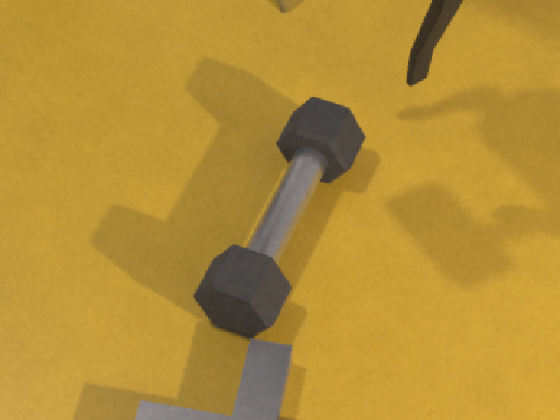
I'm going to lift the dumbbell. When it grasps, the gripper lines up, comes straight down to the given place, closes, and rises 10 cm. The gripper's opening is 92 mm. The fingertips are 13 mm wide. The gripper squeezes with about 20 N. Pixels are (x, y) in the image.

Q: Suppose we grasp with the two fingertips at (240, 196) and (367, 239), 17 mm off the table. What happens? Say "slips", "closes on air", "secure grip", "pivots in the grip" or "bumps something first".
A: secure grip
